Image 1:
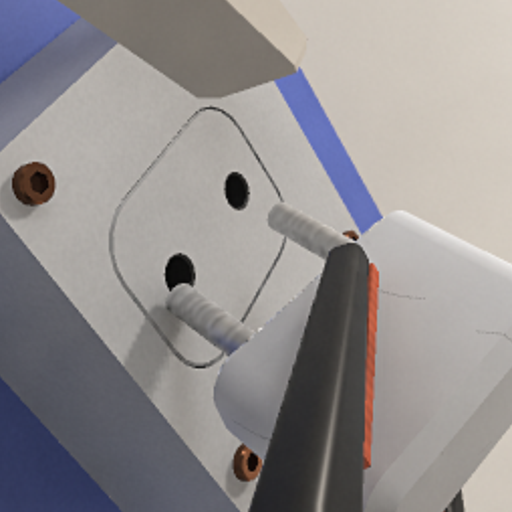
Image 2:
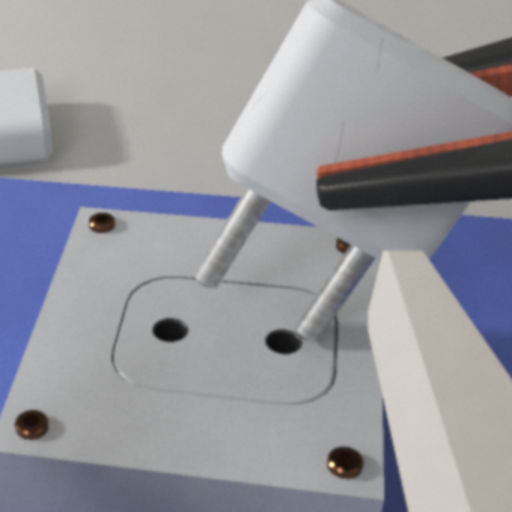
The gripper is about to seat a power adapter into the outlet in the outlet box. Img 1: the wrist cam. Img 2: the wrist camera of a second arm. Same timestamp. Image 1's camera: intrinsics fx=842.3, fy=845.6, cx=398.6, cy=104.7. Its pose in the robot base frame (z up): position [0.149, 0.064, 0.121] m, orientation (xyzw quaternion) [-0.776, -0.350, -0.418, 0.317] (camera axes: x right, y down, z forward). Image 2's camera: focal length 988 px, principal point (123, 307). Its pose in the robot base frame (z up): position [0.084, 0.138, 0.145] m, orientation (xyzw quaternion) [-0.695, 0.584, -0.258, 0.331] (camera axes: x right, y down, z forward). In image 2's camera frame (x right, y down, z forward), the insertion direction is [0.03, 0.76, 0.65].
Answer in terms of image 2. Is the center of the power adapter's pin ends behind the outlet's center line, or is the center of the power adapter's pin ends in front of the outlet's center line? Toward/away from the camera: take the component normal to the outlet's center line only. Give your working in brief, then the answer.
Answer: Image 2: tip at (255, 309), outlet at (226, 335)
Image 1: tip at (228, 253), outlet at (210, 230)
Let g be the gap along the axis, d the offset away from image 2's camera, and s the offset to the right in image 2
s ≈ 4.5 mm
In image 2 it looks 4.6 mm out along the axis: 0.74 g + 0.67 d - 0.01 s = 4.6
In image 1 it looks 3.8 mm across the axis (down is positive): 0.78 d + 0.62 s = 3.8
Solving: g = 5.1 mm, d = 1.3 mm
Final answer: behind

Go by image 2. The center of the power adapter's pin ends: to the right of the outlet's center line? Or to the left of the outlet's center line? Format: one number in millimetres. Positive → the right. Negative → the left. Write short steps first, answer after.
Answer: Tip at (255, 309), outlet at (226, 335)
Gap along the axis ≈ 5.1 mm
Pushed straight in, it lands at (253, 332)
Its miss has a component of 26.8 px to the right
Scale that way ≈ 6.0 px/mm
Offset = 26.8 / 6.0 = 4.5 mm
Final answer: 4.5

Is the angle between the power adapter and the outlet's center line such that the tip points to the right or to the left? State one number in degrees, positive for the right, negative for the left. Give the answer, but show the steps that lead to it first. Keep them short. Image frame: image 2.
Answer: Tip at (255, 309)
30 mm back along its center line: (356, 154)
If it were straight, that would be at (267, 151)
The difference has a component of 92.3 px to the right
At about 6.84 px/mm, that's 92.3 / 6.84 = 13.5 mm
Its rear end leans asin(13.5 / 30) = 27° that way, so its tip points to the left
Final answer: -27

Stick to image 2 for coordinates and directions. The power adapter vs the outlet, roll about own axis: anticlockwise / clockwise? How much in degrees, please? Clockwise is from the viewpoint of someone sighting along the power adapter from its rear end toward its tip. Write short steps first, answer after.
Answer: Across its tip, its midline runs from (193, 276) to (316, 341)
Matched to the outlet, that would run from (193, 276) to (316, 341)
So it's rolled about 0°
Final answer: 0 degrees

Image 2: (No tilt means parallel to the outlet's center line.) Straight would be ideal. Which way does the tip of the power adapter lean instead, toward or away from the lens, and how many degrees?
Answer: Toward the lens, 16°

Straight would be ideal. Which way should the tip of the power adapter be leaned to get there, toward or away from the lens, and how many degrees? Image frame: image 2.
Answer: Away from the lens, 16°
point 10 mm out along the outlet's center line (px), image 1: (262, 221)
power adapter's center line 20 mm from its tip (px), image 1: (321, 314)
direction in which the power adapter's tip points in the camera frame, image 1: [-0.74, -0.29, 0.61]
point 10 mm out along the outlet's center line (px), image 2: (228, 289)
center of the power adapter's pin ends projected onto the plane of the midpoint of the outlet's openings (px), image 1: (202, 257)
